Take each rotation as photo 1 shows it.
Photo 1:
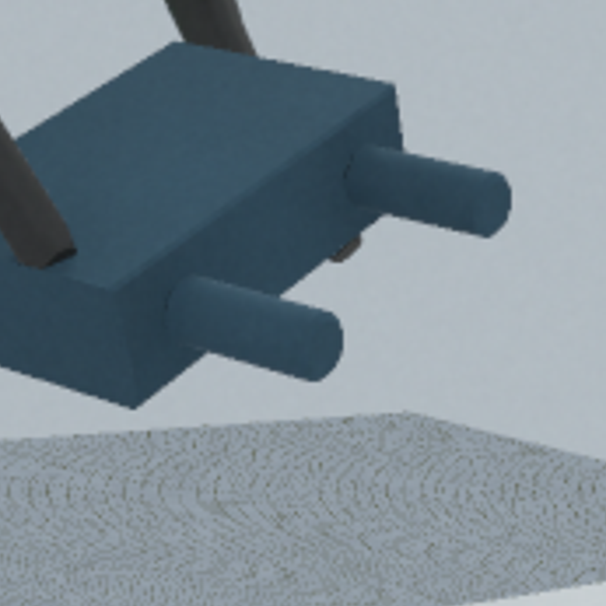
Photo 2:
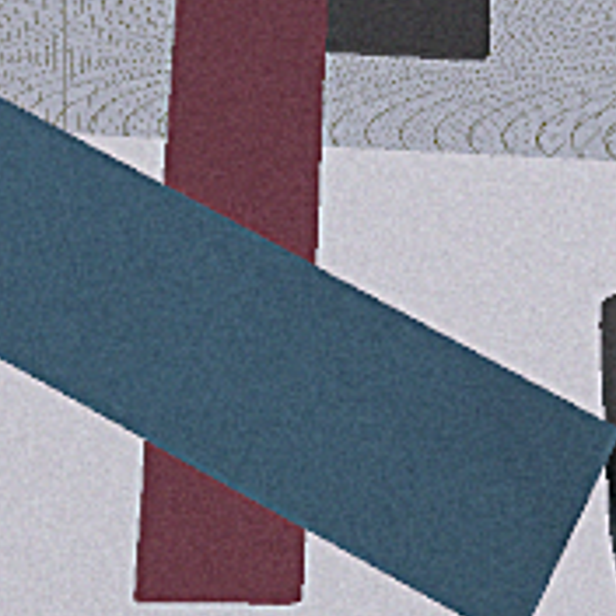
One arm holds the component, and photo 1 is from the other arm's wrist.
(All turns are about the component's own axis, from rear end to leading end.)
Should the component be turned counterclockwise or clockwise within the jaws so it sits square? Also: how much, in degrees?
27 degrees clockwise

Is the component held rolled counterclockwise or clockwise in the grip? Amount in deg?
27 degrees counterclockwise
